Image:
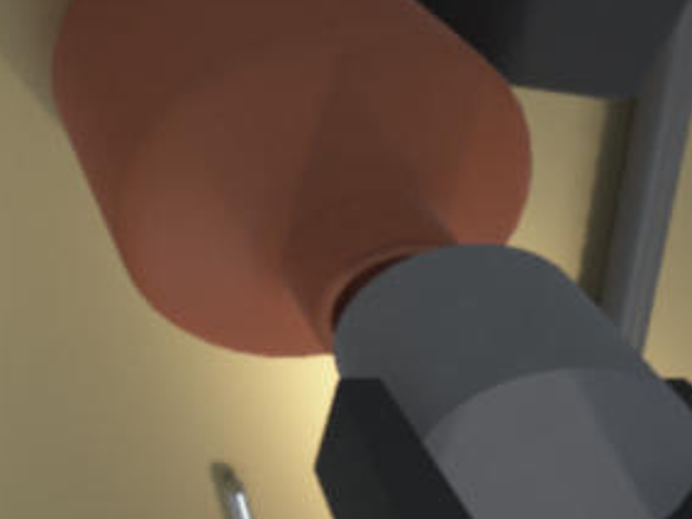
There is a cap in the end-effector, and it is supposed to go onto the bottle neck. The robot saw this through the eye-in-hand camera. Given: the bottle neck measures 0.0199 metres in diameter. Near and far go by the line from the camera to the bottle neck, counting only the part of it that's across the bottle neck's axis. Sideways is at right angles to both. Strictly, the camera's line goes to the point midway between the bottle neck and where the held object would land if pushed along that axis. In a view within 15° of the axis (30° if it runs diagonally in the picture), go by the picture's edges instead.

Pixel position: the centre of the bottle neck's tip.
(401, 309)
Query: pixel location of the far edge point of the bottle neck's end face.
(439, 359)
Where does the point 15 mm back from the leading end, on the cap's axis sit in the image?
(541, 457)
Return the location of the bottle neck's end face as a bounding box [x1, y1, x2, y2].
[315, 242, 488, 373]
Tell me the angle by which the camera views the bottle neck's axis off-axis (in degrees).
51°
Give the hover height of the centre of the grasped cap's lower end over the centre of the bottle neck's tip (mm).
8 mm
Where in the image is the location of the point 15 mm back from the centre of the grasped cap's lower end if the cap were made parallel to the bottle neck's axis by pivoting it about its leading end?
(550, 458)
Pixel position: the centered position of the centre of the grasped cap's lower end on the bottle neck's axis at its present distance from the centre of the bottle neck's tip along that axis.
(442, 364)
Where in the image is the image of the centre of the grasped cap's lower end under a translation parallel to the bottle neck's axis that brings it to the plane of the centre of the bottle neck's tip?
(413, 282)
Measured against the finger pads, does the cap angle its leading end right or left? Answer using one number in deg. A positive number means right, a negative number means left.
3
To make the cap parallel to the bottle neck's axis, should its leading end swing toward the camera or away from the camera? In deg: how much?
toward, 2°
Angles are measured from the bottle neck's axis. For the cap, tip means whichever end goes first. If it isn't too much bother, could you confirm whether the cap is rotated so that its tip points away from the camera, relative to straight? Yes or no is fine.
Yes
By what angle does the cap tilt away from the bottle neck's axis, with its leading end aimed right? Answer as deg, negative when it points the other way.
2
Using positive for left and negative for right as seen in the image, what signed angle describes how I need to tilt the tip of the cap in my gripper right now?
2°
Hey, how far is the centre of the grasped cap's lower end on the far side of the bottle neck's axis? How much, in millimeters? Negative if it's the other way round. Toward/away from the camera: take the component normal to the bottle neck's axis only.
-3
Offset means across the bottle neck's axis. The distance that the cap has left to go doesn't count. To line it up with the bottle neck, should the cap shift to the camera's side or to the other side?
the other side
